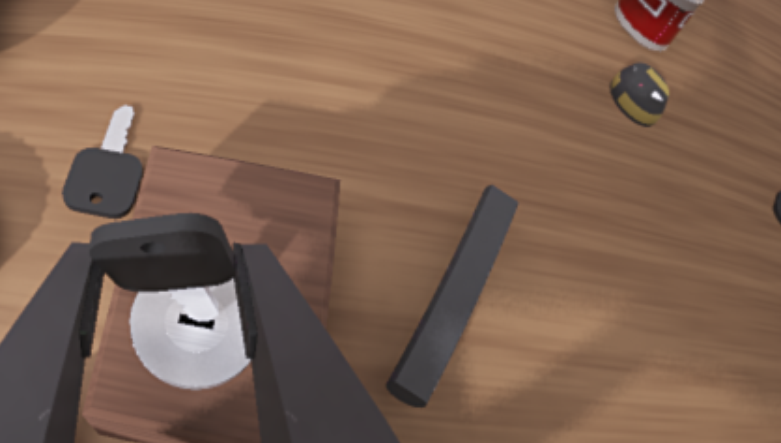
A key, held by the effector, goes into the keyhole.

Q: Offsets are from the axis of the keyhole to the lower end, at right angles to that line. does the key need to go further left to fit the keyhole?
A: yes

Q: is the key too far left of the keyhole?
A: no

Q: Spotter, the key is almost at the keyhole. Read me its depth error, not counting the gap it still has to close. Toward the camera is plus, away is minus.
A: -1.0 mm

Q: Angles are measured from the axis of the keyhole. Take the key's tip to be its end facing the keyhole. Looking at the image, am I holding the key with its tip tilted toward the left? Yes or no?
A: No

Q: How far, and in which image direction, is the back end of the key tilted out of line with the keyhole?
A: 16° to the left

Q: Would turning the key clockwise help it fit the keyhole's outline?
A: Yes.

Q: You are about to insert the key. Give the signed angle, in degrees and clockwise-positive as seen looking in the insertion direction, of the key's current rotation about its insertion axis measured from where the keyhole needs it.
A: -11°

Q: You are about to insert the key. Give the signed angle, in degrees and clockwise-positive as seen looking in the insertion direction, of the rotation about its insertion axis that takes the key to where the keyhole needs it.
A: +11°
